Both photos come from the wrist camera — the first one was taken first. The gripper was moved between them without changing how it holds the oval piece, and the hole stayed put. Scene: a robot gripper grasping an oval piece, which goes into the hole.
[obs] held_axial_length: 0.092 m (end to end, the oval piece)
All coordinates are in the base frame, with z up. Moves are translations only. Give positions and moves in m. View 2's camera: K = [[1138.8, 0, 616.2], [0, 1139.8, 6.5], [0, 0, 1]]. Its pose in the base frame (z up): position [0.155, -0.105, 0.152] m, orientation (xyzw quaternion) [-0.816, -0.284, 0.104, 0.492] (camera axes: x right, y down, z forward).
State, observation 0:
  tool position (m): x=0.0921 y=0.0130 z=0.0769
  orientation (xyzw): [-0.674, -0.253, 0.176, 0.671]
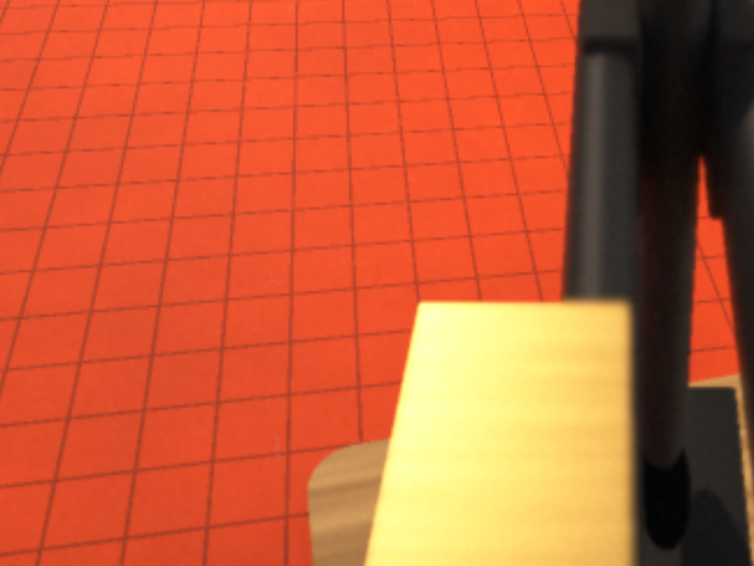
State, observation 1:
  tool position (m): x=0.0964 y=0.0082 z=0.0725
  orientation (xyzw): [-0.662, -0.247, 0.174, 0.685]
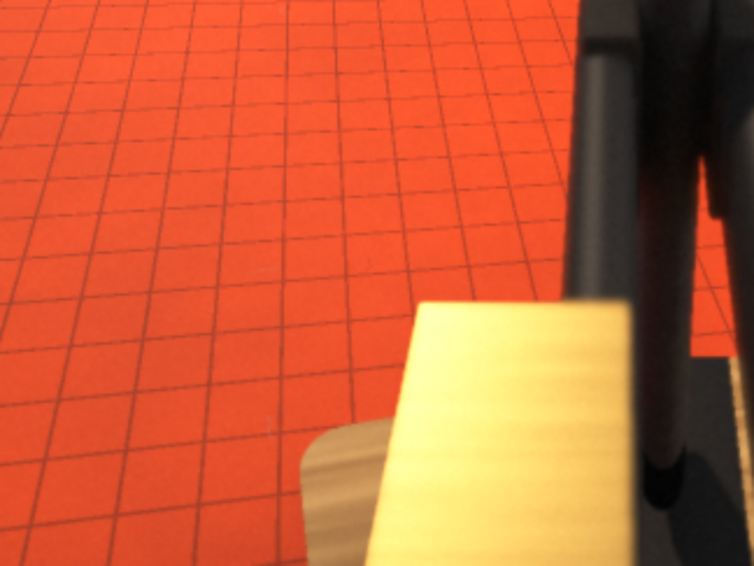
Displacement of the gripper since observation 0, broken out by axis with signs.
x=0.0043 y=-0.0048 z=-0.0044
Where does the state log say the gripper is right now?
x=0.0964 y=0.0082 z=0.0725
